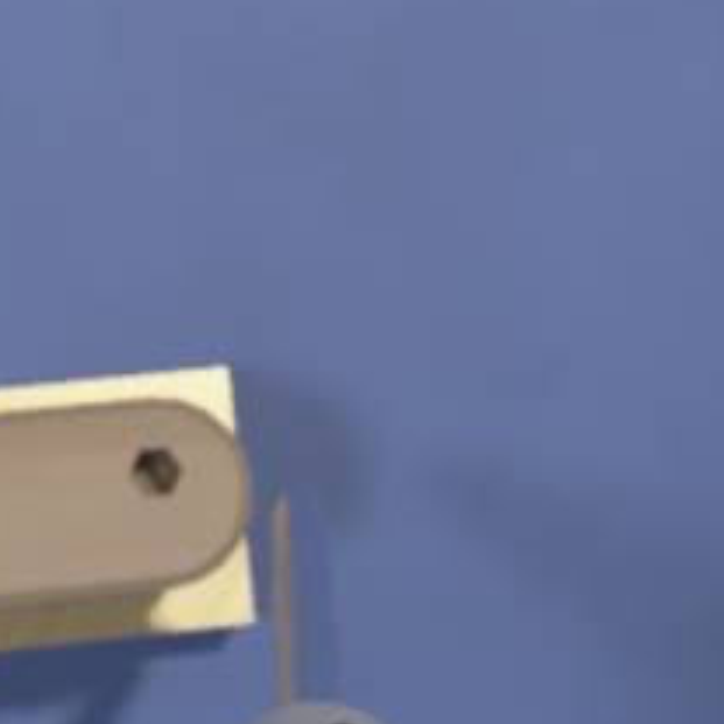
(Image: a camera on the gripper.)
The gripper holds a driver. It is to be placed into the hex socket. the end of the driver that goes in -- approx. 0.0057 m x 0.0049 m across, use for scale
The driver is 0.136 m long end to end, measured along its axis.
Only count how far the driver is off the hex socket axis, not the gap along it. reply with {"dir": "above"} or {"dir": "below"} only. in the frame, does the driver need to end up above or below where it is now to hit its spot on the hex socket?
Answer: {"dir": "above"}

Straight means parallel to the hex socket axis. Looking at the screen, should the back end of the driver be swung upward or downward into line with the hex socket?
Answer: upward

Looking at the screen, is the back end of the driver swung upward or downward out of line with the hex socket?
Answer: downward

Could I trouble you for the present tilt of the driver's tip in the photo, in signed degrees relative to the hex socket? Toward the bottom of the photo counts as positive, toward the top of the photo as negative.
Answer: -18°

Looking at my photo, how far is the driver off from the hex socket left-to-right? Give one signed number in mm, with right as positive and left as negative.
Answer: +14.4 mm

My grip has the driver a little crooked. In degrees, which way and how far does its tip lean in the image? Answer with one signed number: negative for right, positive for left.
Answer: -11°

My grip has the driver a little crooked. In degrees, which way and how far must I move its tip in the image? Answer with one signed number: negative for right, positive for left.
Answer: 11°

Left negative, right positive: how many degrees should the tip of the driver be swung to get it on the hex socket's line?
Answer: -11°
